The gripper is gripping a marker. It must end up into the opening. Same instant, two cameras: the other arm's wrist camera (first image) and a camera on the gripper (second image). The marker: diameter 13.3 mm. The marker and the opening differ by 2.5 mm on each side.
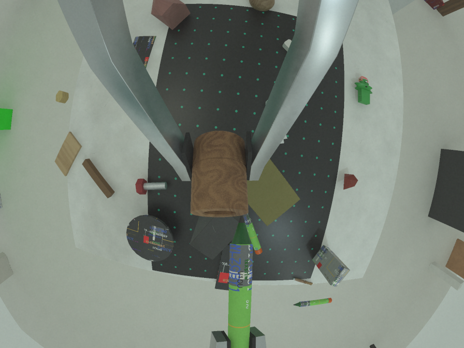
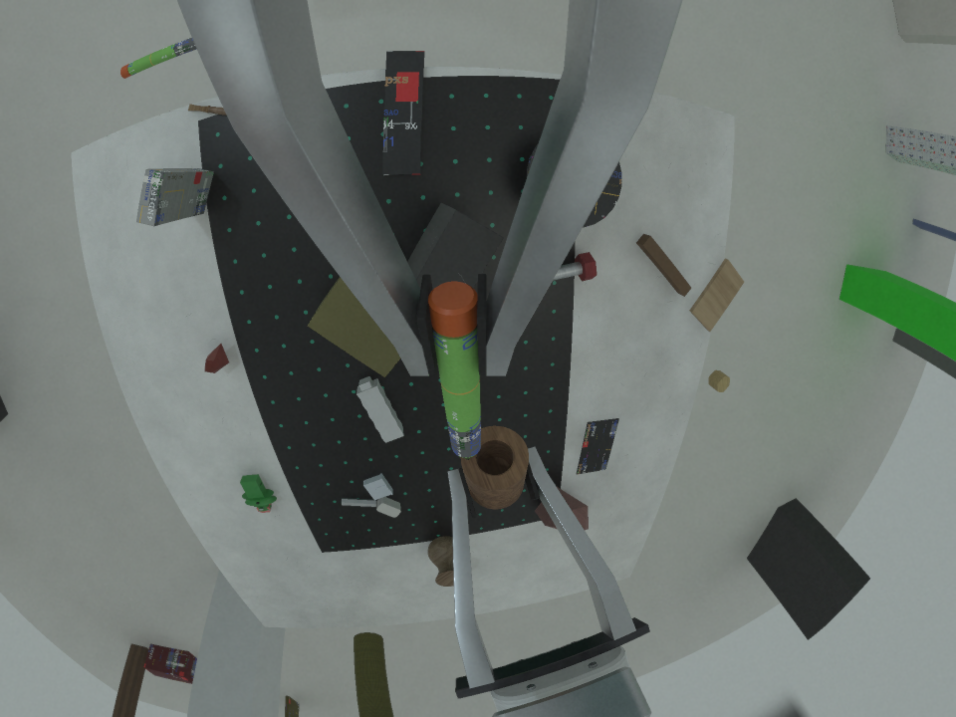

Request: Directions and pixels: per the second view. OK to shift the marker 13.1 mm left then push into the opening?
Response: No. That move goes the wrong way. Swing the marker's back end 2° left and 4° towards the camera, pivoting on its leading end. Shift the marker 13.1 mm right. Then push it straight in.
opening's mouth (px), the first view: (219,213)
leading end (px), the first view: (241,216)
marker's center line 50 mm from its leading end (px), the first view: (239,298)
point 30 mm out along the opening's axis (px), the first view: (220,265)
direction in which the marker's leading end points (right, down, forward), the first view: [0.02, -0.96, 0.28]
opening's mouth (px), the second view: (494,456)
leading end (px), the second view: (467,459)
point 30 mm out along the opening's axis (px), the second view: (494,432)
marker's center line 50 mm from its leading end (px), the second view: (462,404)
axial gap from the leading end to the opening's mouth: 1.5 mm
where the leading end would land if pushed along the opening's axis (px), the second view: (468,460)
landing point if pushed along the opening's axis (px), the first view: (241,213)

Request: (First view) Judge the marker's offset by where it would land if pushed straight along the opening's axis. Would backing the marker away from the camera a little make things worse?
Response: Yes

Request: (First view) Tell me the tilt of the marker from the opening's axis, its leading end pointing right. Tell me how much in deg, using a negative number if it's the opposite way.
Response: 3

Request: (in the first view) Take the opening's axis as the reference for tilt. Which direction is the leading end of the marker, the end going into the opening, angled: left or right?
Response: right
